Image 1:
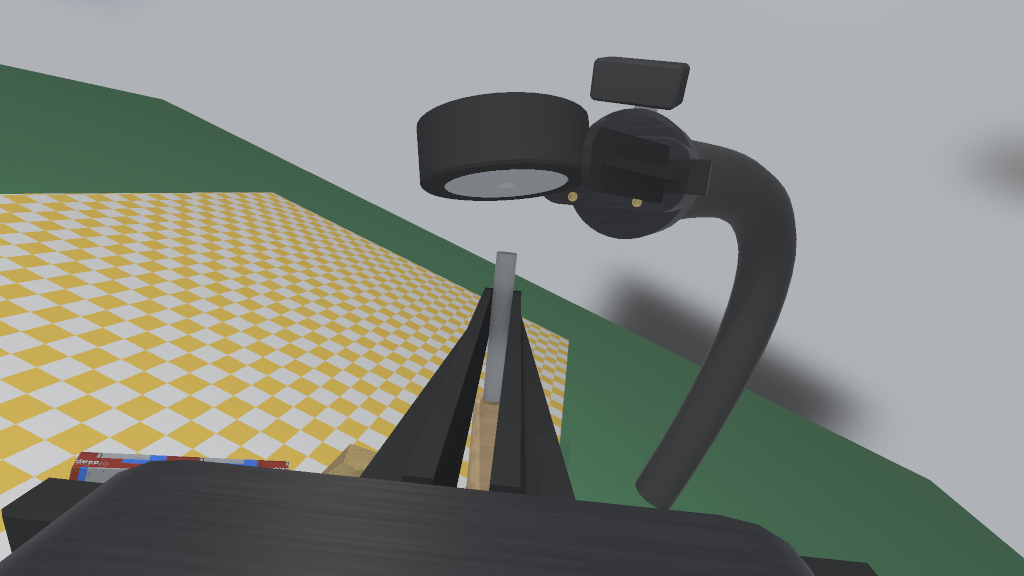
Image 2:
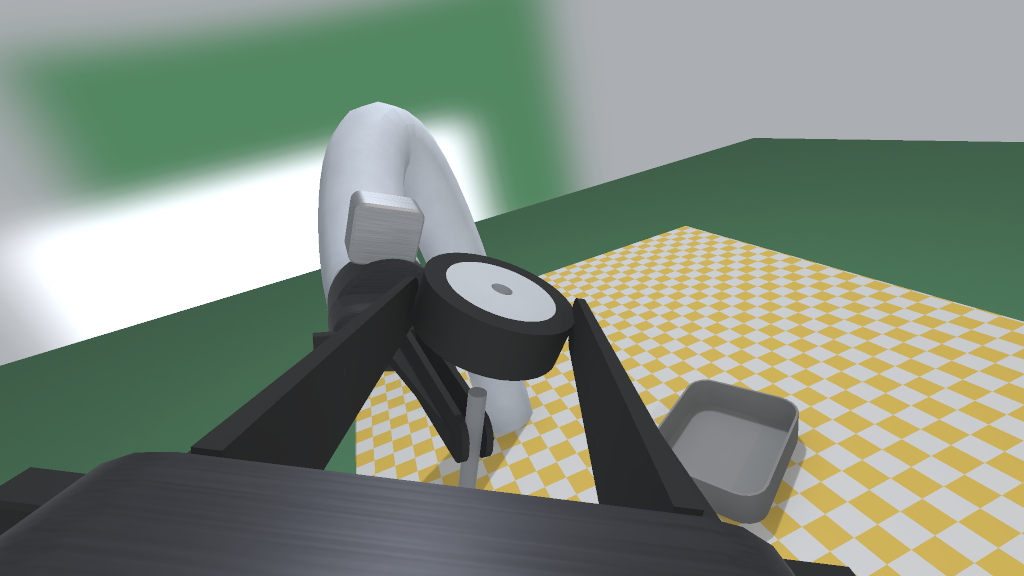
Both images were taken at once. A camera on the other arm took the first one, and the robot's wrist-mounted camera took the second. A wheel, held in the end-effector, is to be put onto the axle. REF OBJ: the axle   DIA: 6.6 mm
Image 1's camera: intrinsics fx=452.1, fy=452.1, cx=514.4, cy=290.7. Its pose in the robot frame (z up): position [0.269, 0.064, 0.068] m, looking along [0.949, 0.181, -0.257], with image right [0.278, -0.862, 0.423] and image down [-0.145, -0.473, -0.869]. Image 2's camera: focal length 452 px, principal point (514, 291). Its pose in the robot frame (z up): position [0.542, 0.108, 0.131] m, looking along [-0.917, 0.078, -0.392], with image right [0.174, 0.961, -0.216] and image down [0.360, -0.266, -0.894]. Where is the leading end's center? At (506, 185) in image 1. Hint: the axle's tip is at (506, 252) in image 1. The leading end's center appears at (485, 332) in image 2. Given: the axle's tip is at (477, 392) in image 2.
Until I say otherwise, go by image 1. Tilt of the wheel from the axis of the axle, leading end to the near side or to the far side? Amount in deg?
10° to the near side
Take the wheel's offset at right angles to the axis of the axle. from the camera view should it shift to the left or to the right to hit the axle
to the right
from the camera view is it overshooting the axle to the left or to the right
to the left
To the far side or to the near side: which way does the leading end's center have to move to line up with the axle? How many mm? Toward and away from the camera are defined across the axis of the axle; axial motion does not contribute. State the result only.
3.8 mm to the far side
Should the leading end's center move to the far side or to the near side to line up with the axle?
Far side
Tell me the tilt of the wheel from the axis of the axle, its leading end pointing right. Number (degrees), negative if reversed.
9
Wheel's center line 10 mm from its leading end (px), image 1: (504, 152)
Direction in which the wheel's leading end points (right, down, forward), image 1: [0.06, 1.00, 0.02]
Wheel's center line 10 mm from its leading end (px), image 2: (494, 308)
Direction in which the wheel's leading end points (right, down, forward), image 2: [-0.34, 0.86, 0.39]
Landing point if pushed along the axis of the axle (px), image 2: (479, 385)
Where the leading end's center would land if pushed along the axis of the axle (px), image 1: (499, 253)
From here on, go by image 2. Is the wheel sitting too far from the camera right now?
Yes
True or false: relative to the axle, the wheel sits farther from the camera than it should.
True
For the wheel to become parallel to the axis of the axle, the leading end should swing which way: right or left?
Right
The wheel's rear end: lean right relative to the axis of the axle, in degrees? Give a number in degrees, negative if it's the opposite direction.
13
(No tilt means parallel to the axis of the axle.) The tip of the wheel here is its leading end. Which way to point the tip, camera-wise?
Toward the camera.
